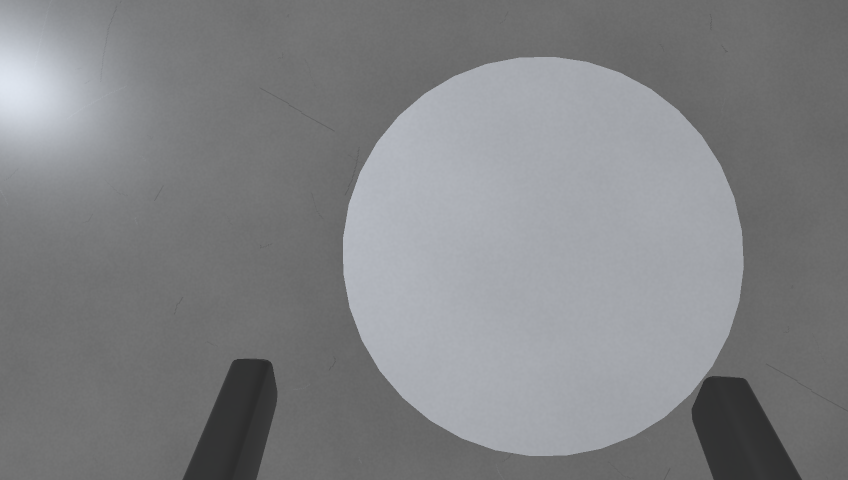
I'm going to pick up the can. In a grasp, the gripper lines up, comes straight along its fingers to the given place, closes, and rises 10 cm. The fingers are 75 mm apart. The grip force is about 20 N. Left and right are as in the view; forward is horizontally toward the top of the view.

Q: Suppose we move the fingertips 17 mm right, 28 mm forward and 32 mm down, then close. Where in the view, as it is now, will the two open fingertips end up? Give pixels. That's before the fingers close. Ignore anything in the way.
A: [383, 236] and [706, 247]

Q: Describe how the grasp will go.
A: A finger hits the can on the way in.

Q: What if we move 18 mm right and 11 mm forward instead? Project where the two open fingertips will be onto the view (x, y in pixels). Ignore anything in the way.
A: [375, 317] and [796, 332]
